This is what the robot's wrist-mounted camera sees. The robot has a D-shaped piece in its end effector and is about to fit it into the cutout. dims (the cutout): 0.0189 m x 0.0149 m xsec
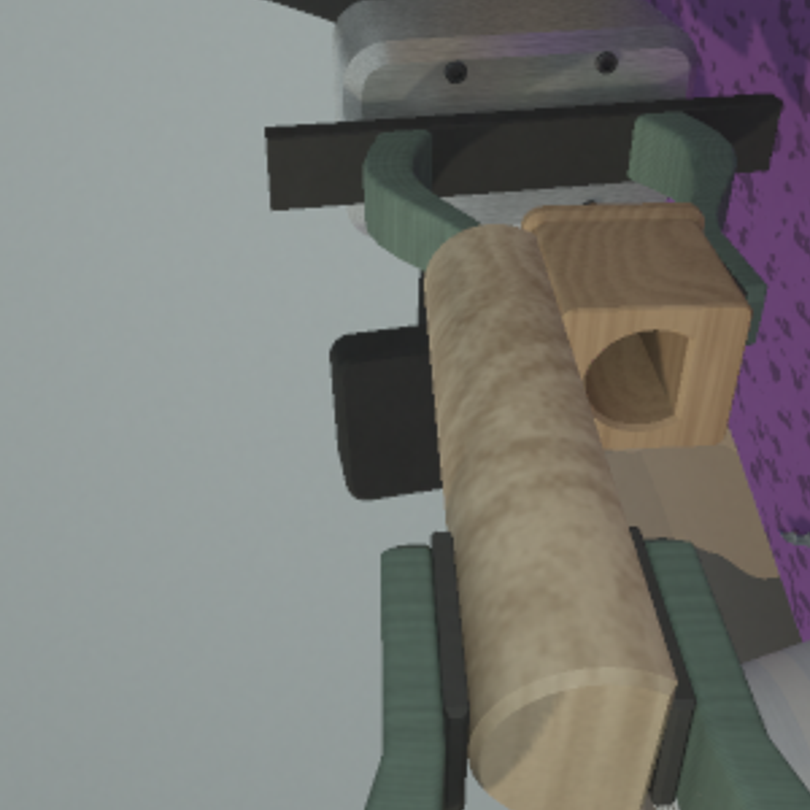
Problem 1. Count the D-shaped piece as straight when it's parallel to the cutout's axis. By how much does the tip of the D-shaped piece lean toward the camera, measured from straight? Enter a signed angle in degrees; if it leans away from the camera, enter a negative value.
-2°

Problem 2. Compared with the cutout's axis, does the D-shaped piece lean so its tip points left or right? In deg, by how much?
0 degrees

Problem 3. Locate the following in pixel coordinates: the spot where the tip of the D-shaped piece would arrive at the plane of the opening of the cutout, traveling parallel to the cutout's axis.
[489, 272]

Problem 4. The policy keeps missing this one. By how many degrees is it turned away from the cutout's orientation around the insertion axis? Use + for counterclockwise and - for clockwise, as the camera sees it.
-3°

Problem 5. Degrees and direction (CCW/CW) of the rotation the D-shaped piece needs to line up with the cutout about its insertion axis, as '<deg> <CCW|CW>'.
3 CCW

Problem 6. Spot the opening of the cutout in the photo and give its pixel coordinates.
[648, 382]

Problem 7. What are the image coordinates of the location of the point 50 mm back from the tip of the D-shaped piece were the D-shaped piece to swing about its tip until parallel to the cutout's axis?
[571, 625]

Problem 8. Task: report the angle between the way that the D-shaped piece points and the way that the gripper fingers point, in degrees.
0 degrees

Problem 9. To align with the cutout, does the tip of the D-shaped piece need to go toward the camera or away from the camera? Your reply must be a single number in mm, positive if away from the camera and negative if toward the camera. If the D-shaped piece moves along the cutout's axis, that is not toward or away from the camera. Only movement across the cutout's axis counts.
29

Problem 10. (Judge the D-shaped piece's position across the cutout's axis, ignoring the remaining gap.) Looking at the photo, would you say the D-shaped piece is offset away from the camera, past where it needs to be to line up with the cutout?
No

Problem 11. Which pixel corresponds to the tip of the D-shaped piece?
[490, 278]

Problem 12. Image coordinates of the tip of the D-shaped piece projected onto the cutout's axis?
[651, 389]
